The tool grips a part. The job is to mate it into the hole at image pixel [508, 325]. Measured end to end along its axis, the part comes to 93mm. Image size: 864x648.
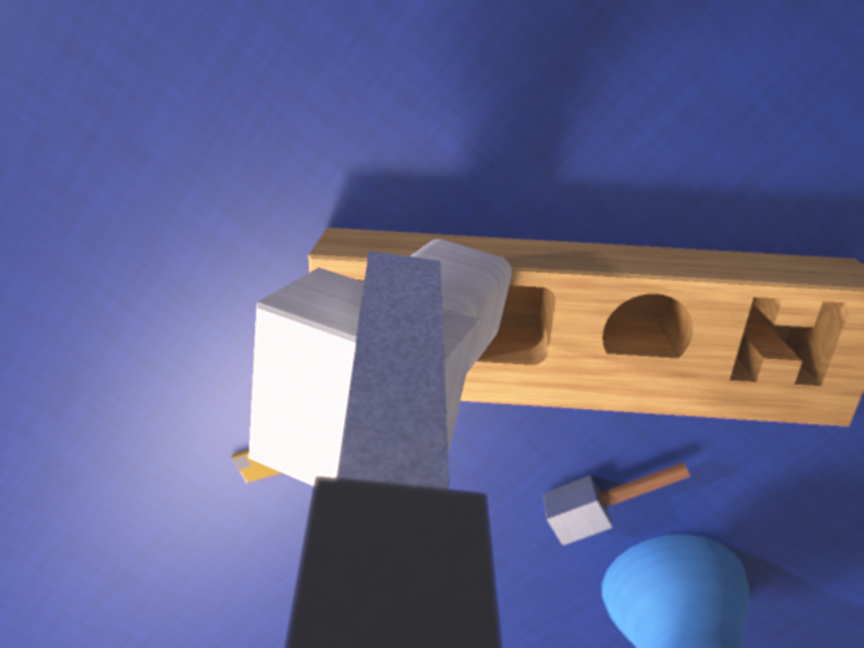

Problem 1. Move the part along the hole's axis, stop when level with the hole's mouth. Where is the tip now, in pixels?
(463, 281)
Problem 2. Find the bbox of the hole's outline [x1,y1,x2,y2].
[461, 282, 557, 366]
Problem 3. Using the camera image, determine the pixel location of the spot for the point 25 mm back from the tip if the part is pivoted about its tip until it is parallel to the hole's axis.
(462, 319)
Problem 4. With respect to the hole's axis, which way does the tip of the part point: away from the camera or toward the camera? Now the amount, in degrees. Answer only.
4° away
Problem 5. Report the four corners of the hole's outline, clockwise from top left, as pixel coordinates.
(467, 282), (557, 287), (546, 366), (461, 360)
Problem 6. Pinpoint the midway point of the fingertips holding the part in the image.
(387, 360)
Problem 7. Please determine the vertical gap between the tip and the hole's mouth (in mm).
7
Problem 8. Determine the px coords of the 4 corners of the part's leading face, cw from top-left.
(432, 238), (511, 262), (493, 337), (418, 312)
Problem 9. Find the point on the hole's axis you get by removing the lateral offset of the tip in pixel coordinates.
(509, 333)
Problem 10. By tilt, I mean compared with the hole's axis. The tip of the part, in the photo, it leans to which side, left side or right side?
right
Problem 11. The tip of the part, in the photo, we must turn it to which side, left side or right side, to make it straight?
left
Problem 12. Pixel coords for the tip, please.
(463, 288)
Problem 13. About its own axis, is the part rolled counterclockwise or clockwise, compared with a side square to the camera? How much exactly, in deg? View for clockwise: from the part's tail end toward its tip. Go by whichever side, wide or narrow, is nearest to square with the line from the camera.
30° counterclockwise
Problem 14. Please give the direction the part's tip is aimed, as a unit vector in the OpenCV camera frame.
[0.36, -0.37, 0.86]
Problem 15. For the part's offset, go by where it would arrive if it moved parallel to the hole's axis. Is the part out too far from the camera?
No
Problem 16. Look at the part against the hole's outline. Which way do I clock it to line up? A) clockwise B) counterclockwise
B
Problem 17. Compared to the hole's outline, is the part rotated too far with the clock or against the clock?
with
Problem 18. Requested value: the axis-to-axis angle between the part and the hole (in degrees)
18
